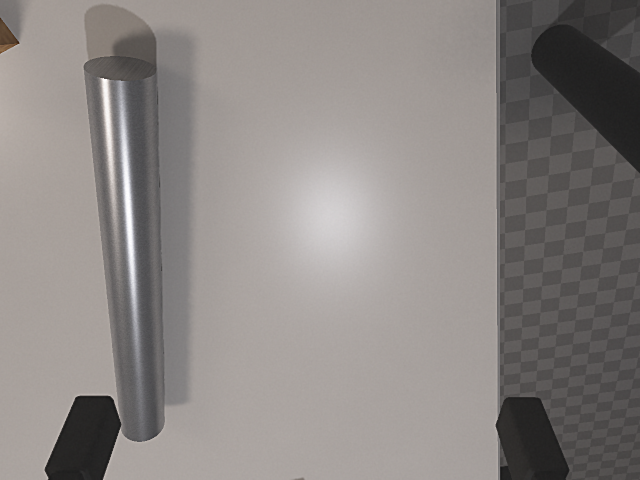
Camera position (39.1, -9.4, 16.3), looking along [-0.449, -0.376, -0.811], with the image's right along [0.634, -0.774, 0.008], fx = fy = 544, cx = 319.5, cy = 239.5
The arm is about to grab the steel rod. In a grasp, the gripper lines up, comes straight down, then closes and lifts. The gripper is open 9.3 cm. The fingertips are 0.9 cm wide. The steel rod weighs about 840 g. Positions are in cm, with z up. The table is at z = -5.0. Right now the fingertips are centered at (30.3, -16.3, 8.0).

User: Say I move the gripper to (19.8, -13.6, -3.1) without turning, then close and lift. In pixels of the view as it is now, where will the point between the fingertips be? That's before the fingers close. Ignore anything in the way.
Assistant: (129, 301)

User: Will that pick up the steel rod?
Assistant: No.

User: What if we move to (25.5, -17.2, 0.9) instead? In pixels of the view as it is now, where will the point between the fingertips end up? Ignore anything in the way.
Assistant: (253, 329)

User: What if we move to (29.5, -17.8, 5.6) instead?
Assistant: (332, 379)
